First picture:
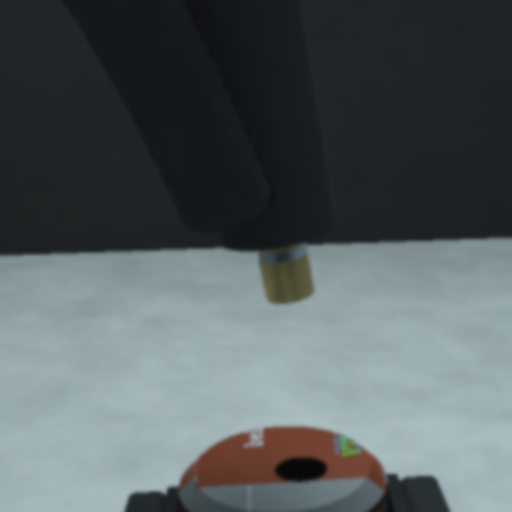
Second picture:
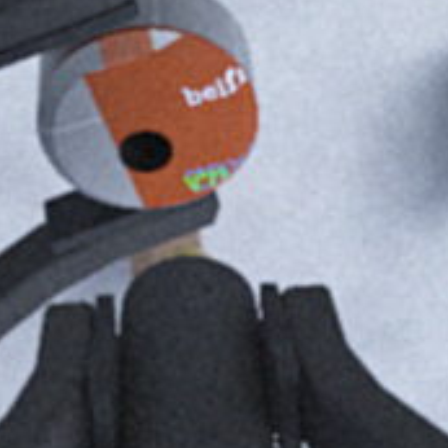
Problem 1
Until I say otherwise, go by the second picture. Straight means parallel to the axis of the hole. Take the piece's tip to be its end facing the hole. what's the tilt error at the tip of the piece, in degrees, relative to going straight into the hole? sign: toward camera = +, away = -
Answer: -7.6°
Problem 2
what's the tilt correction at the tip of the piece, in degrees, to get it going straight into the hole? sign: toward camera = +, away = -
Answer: +7.6°
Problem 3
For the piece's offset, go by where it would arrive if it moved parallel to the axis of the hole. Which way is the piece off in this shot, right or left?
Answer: It's off to the right.
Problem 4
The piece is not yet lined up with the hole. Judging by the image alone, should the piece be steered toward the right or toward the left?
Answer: Toward the left
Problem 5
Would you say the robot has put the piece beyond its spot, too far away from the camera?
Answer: No
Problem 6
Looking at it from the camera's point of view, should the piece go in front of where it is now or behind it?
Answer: behind
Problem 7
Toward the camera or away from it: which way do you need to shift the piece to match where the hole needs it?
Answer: Away
